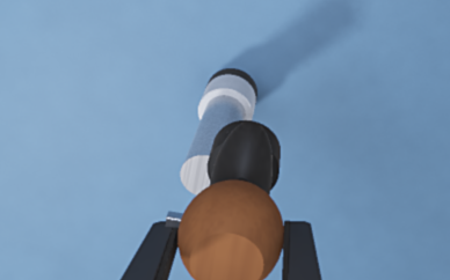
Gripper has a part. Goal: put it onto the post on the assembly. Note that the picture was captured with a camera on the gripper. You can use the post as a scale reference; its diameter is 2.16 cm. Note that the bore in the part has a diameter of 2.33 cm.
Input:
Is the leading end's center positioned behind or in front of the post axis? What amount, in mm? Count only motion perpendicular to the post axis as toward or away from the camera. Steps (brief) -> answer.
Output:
Leading end at (246, 149), post at (205, 176)
Gap along the axis ≈ 17.6 mm
Pushed straight on, it lands at (251, 128)
Its miss has a component of 58.2 px toward the viewer
Scale that way ≈ 2.03 px/mm
Offset = 58.2 / 2.03 = 28.7 mm
So: in front, 28.7 mm

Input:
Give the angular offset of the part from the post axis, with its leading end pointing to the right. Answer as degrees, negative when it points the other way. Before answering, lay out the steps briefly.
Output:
Leading end at (246, 149)
50 mm back along its center line: (232, 232)
If it were straight, that would be at (229, 232)
The difference has a component of 2.8 px to the right
At about 3.3 px/mm, that's 2.8 / 3.3 = 0.8 mm
Its rear end leans asin(0.8 / 50) = 1° that way, so its leading end points to the left
So: -1

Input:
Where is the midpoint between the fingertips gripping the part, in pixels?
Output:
(233, 226)

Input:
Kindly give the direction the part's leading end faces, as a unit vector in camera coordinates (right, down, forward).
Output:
[0.00, -0.47, 0.88]

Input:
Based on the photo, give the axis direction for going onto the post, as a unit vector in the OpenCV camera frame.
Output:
[0.02, -0.47, 0.88]

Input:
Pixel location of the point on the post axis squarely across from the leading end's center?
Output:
(197, 200)
